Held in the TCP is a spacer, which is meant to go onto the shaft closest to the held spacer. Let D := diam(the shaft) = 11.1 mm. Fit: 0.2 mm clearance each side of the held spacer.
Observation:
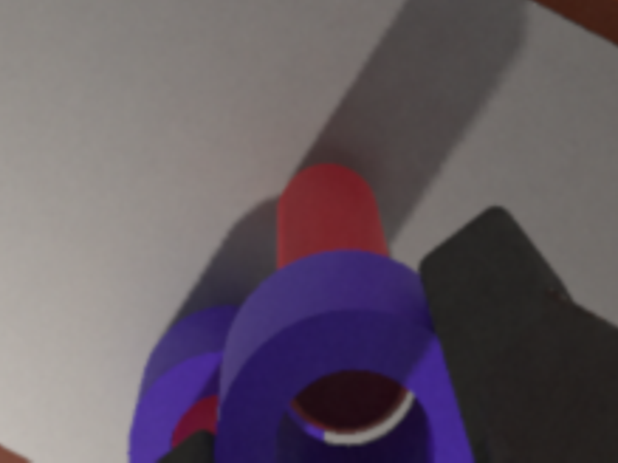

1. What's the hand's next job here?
It's lined up and straight, so push it straight on.
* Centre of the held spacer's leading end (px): (346, 372)
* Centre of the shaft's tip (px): (346, 370)
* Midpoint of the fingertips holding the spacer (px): (345, 390)
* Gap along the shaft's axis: 0.2 mm
